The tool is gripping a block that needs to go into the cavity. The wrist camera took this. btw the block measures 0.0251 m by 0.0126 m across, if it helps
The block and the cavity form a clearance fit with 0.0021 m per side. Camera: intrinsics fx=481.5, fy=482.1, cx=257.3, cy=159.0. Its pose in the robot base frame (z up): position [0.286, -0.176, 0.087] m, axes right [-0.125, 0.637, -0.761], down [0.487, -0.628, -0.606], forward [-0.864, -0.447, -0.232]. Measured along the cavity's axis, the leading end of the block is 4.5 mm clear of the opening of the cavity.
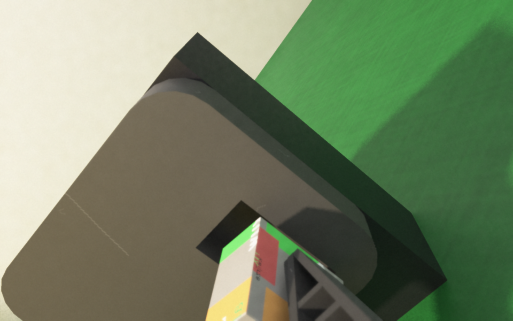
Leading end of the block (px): [283, 264]
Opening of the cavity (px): [266, 260]
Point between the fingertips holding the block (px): [278, 302]
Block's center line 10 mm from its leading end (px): [281, 297]
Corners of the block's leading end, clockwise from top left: [223, 247], [260, 216], [343, 280], [304, 307]
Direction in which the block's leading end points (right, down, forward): [0.10, -0.50, 0.86]
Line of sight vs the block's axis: 43°
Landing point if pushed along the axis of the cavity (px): [283, 252]
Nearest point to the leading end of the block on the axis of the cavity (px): [265, 271]
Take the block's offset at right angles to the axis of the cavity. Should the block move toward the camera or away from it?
away
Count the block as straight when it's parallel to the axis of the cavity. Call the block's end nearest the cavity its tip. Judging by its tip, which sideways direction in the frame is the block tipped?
Right
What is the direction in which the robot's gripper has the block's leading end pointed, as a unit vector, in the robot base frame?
[-1.00, 0.00, 0.03]
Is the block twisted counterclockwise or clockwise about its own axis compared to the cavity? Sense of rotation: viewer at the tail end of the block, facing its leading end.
Clockwise
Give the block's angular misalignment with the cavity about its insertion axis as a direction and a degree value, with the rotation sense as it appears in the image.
clockwise 2 deg
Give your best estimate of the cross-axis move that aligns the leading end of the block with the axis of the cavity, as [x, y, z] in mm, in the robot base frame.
[0.6, -4.2, 1.6]
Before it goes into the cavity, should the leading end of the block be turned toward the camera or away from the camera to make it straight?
away
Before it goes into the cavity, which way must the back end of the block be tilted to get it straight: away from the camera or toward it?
The back end must be tilted 7° toward the camera.
